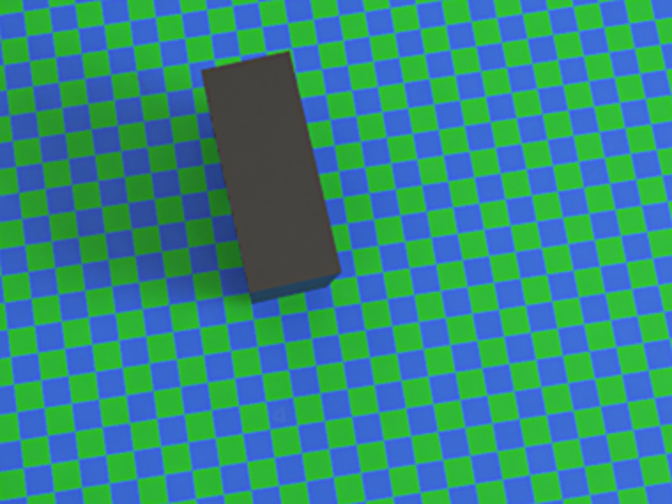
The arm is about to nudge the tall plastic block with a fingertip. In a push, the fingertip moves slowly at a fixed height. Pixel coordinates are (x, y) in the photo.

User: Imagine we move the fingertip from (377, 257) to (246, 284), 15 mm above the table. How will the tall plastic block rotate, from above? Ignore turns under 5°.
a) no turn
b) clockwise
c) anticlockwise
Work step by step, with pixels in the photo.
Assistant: In the photo, it goes mostly left.
The center of mass is at (269, 187). Projected to the push's height, it's at (268, 195).
The push's line passes below the center of mass.
Pushing left, below the center of mass, turns it clockwise.
Answer: b
